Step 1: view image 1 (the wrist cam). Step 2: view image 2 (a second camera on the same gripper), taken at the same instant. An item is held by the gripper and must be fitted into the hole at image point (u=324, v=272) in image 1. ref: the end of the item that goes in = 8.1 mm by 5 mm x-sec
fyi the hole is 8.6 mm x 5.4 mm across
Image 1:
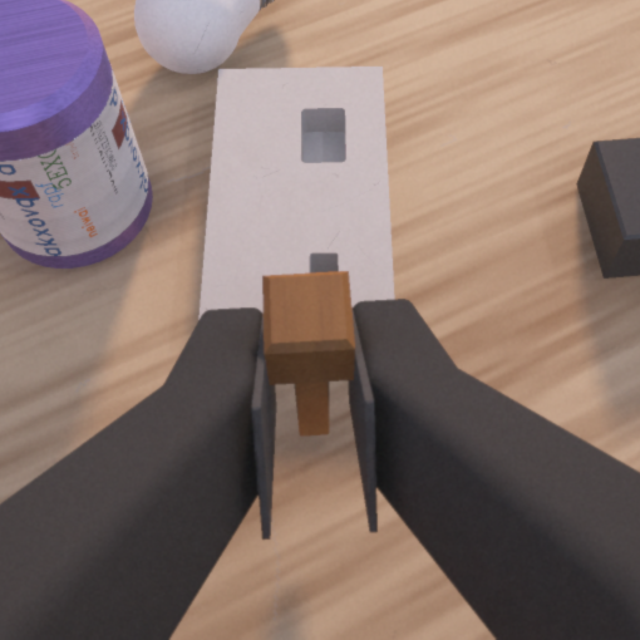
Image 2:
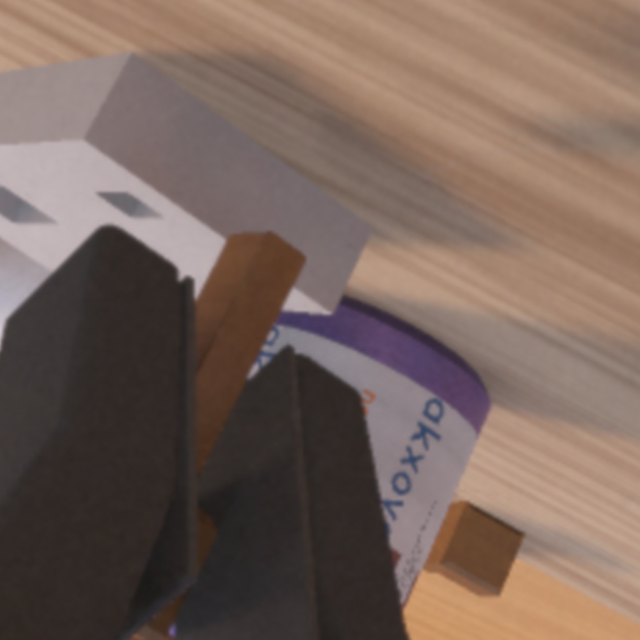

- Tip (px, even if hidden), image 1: x=313, y=413
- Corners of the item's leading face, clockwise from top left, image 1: x=299, y=393, x=324, y=392, x=326, y=433, x=301, y=434
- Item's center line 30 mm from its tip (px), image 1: x=308, y=333
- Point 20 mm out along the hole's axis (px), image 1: x=321, y=209
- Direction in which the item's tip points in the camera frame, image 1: [0.00, 0.48, 0.88]
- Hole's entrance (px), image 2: x=129, y=205
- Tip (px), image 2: x=269, y=243
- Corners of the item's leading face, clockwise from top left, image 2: x=235, y=233, x=272, y=231, x=304, y=254, x=267, y=255
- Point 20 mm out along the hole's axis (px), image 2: x=42, y=368
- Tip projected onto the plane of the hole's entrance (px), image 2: x=283, y=215
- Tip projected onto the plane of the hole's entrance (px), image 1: x=313, y=419
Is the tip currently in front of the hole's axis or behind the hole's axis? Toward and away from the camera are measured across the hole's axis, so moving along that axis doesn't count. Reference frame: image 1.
In front
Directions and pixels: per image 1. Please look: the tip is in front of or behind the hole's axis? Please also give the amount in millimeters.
In front, 29.1 mm
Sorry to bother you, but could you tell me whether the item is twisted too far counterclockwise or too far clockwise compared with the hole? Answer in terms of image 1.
Counterclockwise
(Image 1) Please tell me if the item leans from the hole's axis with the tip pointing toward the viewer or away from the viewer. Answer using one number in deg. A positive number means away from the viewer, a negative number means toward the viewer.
+1
